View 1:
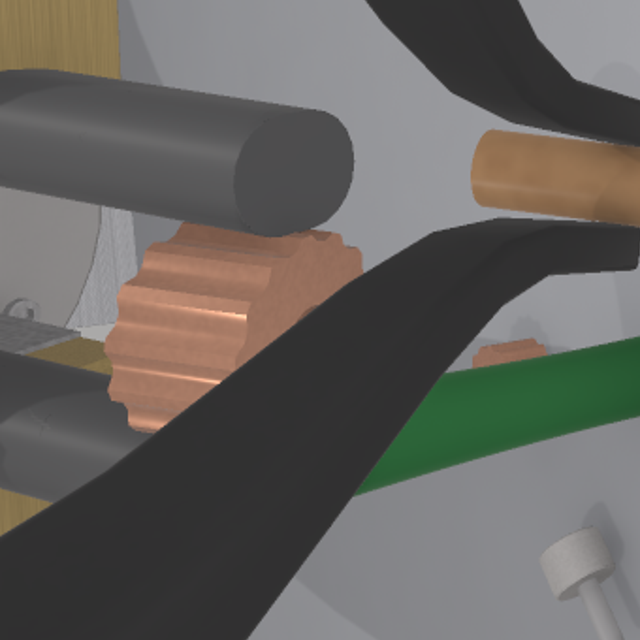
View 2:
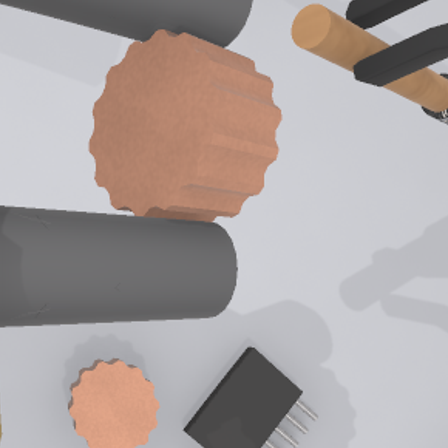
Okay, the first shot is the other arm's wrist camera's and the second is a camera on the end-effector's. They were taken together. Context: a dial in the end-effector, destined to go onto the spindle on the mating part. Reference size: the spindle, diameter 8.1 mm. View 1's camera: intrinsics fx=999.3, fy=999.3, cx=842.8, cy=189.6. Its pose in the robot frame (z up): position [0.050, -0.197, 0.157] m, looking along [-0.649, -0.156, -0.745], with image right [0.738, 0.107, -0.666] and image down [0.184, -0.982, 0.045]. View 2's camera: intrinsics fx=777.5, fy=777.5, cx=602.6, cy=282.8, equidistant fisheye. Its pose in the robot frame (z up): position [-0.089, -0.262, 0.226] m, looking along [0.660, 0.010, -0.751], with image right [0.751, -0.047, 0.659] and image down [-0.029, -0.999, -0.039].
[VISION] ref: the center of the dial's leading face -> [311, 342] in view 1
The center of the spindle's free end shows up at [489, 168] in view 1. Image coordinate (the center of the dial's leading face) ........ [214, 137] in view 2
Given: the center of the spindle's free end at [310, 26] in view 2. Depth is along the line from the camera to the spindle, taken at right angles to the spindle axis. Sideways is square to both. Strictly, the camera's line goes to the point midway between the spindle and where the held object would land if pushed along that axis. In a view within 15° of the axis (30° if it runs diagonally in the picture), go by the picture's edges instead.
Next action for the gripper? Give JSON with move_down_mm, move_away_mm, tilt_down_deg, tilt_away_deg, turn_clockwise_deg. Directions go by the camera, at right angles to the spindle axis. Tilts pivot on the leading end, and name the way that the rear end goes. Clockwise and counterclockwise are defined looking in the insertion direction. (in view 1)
{"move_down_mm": -20.9, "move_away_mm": -9.1, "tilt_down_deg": 0, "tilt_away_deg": 0, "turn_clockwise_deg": 0}
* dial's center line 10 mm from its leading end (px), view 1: [227, 330]
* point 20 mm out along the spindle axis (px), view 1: [306, 145]
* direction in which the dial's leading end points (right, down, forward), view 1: [0.99, 0.12, -0.08]
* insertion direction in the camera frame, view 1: [0.99, 0.12, -0.08]
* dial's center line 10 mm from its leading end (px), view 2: [168, 126]
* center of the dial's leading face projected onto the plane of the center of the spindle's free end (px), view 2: [293, 157]
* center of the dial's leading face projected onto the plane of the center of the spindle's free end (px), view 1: [489, 367]
